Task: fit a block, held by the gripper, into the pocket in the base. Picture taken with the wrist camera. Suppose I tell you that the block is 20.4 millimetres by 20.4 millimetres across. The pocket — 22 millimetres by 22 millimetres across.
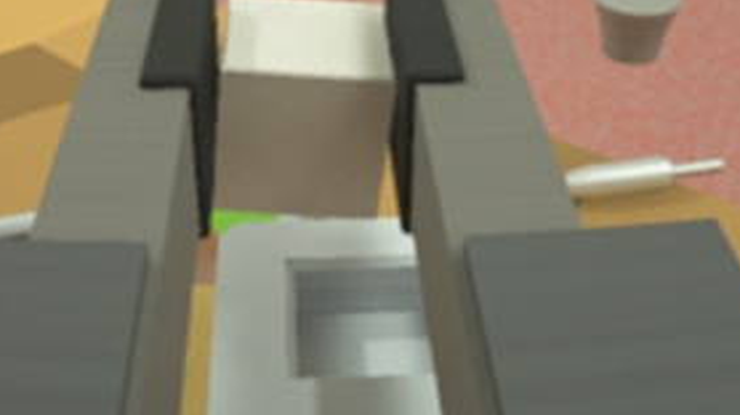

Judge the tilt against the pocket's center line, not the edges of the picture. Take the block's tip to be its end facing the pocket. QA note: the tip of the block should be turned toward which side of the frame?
Right

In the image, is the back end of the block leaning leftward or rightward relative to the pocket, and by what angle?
Rightward, 6°

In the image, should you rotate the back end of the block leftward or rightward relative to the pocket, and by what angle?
Leftward, 6°

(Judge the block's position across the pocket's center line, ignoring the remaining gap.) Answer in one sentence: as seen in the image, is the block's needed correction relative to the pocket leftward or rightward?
Its needed correction is rightward.

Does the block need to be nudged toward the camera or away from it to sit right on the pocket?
Toward it
